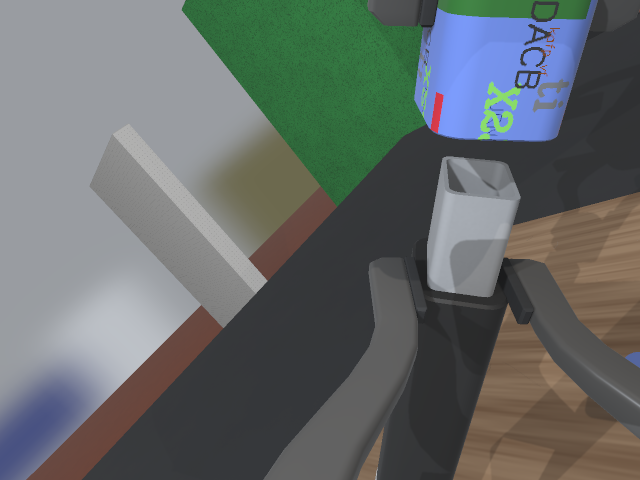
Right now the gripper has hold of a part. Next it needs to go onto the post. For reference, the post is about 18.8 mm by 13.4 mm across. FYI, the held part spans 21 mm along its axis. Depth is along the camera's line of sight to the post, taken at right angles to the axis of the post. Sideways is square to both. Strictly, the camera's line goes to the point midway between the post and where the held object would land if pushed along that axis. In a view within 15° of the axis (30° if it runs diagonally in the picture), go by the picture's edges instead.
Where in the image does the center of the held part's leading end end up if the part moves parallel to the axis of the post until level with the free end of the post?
(461, 196)
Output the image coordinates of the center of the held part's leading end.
(478, 115)
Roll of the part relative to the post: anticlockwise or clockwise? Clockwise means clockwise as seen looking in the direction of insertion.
anticlockwise
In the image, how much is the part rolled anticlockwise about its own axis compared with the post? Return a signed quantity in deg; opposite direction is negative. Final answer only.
9
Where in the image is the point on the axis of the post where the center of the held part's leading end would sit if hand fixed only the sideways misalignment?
(495, 101)
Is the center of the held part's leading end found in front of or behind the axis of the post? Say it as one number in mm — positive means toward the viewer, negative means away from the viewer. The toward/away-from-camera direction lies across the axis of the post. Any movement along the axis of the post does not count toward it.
10.5
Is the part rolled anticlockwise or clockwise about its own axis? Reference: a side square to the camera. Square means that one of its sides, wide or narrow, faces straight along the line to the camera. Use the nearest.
anticlockwise
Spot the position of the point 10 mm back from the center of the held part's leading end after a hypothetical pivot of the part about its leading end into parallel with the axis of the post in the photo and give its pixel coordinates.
(492, 50)
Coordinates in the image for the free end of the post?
(478, 176)
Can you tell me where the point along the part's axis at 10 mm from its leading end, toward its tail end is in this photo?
(491, 50)
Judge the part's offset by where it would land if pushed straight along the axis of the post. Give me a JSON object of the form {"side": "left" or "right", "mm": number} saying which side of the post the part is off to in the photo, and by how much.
{"side": "left", "mm": 2.2}
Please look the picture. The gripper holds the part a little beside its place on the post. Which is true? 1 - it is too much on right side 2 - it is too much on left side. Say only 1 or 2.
2
